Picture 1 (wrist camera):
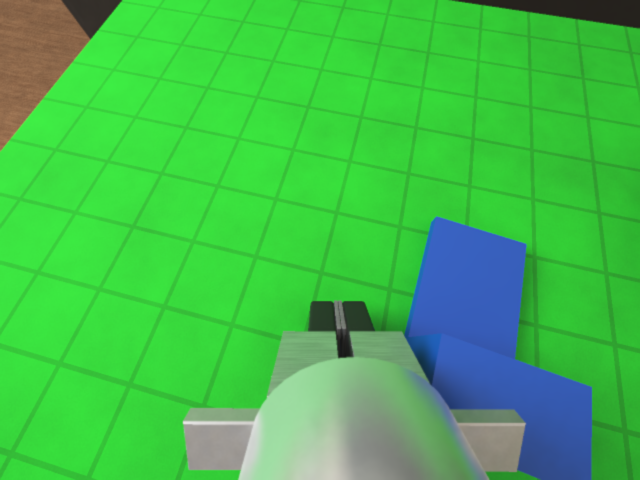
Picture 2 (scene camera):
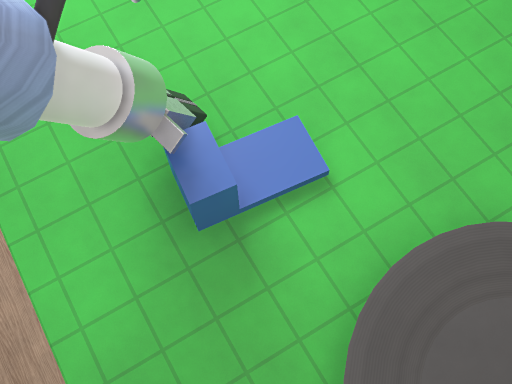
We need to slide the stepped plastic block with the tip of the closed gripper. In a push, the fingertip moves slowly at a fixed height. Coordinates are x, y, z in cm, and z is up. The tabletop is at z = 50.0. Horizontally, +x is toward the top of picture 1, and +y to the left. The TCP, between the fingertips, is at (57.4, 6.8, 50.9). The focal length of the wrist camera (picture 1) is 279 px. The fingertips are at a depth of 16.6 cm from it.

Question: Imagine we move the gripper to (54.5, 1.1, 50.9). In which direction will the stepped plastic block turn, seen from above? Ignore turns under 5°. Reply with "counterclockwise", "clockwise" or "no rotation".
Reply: counterclockwise

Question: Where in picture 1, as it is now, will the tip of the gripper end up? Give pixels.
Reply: (441, 371)

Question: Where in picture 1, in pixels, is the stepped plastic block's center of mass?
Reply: (470, 361)

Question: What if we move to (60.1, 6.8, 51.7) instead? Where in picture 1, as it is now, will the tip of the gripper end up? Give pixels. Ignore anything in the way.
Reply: (337, 269)

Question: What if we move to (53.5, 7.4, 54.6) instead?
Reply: (330, 404)

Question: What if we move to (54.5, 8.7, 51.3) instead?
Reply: (304, 371)
